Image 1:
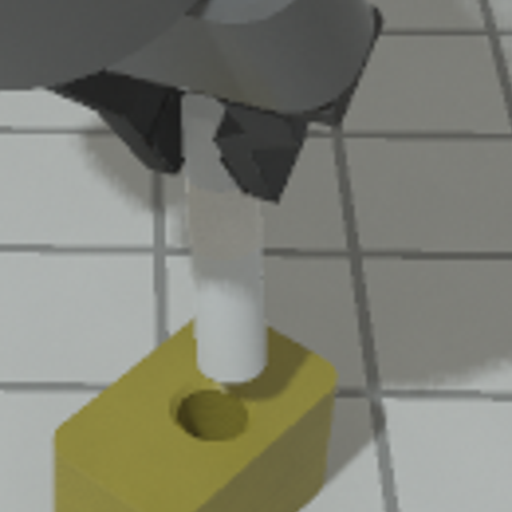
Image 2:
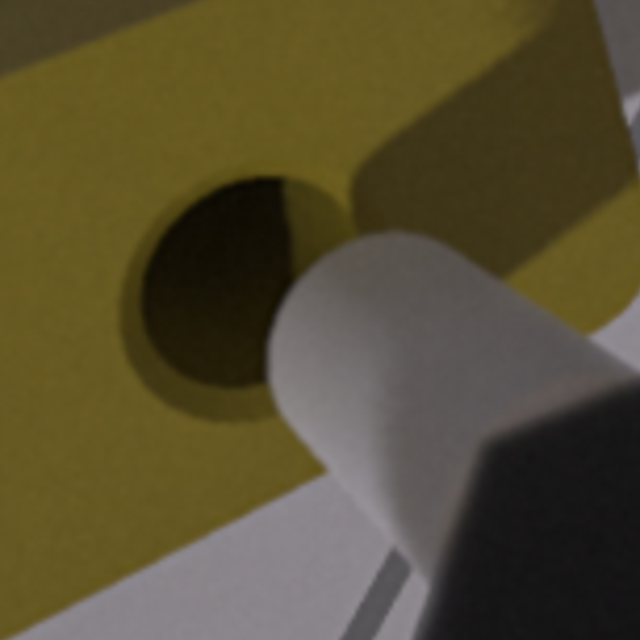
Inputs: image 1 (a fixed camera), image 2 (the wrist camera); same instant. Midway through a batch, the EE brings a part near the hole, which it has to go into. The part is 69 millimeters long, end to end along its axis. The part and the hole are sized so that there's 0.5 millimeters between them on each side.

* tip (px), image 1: (232, 364)
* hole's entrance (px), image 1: (212, 409)
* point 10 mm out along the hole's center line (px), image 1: (215, 378)
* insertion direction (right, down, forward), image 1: [0.02, 0.78, 0.63]
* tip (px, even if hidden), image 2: (378, 341)
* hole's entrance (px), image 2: (262, 291)
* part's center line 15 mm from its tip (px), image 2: (453, 406)
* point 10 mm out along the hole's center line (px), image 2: (303, 345)
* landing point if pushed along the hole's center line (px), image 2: (324, 278)
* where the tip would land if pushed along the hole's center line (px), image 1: (229, 401)

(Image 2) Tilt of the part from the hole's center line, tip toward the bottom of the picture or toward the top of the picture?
down
